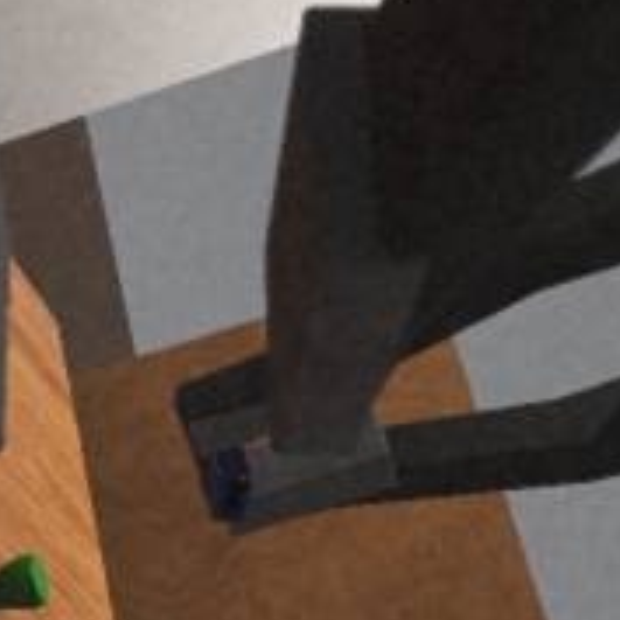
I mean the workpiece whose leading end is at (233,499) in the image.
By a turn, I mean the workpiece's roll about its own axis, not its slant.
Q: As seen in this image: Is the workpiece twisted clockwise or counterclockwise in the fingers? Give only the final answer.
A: Clockwise

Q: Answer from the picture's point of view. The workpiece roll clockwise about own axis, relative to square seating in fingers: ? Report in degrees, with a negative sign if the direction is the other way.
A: 27

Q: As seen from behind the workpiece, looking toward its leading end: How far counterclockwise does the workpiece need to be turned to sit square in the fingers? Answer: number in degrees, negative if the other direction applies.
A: -27

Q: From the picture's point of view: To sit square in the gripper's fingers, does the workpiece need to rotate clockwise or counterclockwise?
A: Counterclockwise
